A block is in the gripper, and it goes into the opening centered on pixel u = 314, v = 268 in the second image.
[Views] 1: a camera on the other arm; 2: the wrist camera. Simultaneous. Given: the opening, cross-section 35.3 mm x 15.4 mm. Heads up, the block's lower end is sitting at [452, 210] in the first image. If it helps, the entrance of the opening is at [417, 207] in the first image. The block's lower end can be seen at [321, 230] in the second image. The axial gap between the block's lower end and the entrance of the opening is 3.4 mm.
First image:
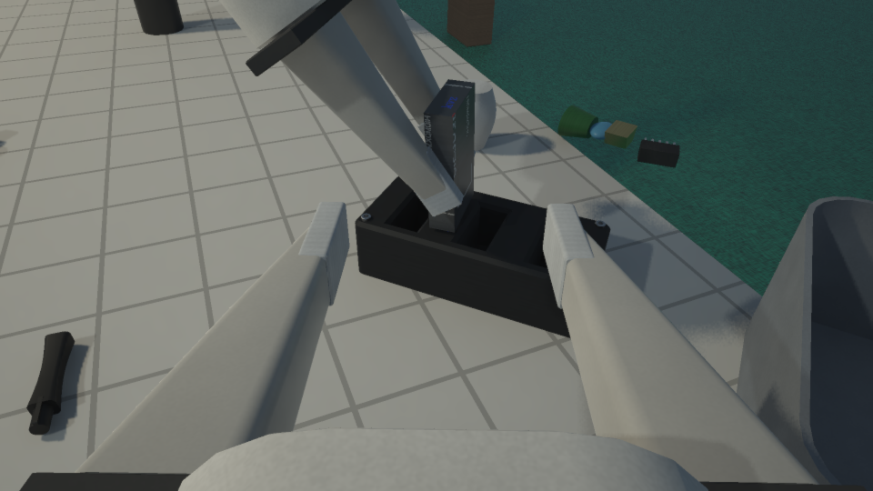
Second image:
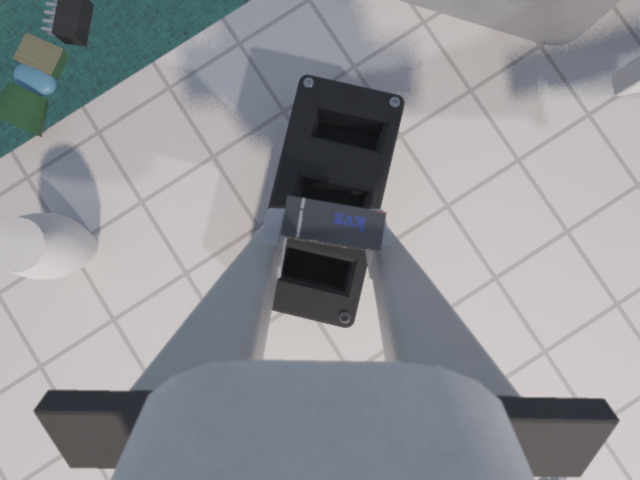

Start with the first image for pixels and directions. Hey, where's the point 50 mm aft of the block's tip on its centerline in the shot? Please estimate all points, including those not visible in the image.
[450, 122]
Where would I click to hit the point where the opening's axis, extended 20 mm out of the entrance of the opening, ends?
[417, 174]
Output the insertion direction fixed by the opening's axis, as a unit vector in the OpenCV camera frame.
[-0.02, 0.79, 0.62]
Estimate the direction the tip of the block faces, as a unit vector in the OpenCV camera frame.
[0.03, 0.74, 0.67]
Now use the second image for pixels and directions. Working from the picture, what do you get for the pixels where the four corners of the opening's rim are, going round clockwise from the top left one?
[283, 245], [353, 262], [346, 292], [276, 275]
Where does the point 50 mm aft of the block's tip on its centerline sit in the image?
[330, 225]
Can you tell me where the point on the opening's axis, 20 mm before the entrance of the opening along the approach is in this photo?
[313, 270]
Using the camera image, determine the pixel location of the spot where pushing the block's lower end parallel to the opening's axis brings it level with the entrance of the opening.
[321, 231]
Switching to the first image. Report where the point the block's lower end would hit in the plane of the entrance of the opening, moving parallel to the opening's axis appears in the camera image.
[452, 215]
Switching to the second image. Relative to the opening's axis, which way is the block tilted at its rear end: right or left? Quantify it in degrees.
Right, 4°
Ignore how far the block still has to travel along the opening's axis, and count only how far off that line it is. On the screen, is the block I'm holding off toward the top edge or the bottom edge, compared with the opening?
top
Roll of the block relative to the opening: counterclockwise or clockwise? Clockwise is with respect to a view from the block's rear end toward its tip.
Counterclockwise
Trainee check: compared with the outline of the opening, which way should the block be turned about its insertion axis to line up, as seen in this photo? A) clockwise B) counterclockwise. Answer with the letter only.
A
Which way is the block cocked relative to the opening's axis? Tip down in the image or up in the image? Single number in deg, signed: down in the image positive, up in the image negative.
-2
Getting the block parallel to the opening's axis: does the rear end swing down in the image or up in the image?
Up
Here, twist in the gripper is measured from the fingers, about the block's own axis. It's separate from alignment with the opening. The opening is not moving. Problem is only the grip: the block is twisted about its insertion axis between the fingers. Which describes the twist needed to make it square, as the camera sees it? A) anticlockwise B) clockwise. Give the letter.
A
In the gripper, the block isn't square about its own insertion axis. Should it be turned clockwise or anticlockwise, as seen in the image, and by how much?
anticlockwise, 9°
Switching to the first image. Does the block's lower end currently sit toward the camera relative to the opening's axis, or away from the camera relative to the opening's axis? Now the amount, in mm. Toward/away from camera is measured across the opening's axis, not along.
Toward, 7 mm
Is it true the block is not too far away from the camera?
Yes
